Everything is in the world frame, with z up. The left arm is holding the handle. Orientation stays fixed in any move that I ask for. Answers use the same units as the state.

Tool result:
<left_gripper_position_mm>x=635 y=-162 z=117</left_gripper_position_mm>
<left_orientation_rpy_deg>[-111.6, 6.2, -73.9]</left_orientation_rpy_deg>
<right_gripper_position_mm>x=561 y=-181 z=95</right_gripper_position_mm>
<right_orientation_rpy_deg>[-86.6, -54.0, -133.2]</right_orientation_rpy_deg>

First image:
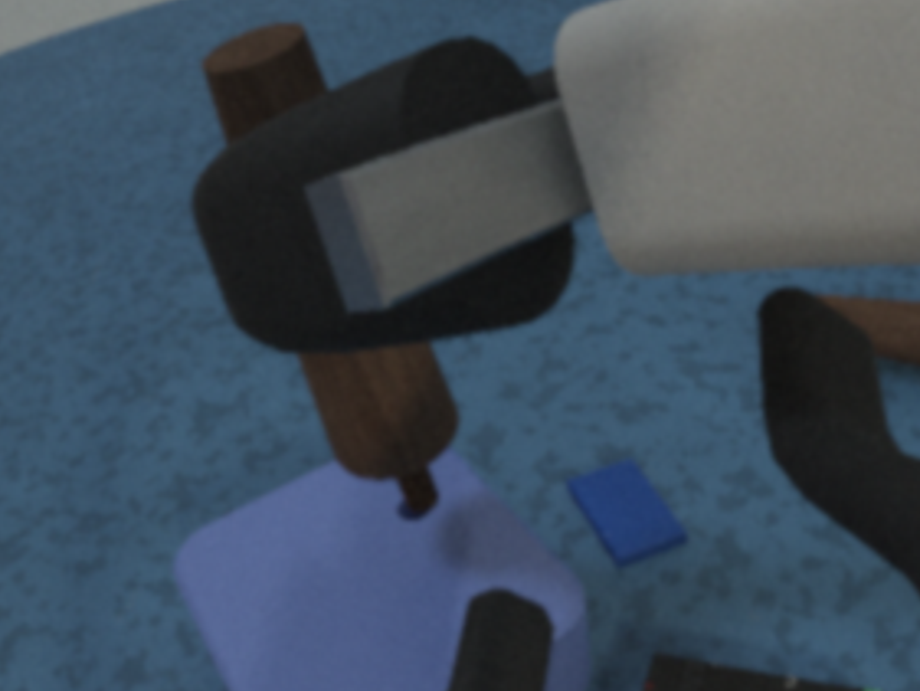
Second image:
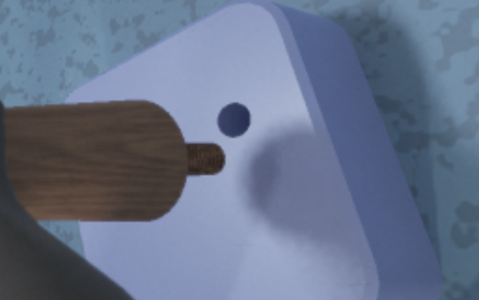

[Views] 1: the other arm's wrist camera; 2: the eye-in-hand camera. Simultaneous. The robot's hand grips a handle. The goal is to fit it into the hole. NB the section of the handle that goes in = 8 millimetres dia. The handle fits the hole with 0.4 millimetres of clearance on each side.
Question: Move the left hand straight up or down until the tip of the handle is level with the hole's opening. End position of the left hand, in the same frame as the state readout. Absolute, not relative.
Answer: x=635 y=-162 z=106

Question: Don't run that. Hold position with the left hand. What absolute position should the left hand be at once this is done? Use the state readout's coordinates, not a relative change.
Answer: x=635 y=-162 z=117
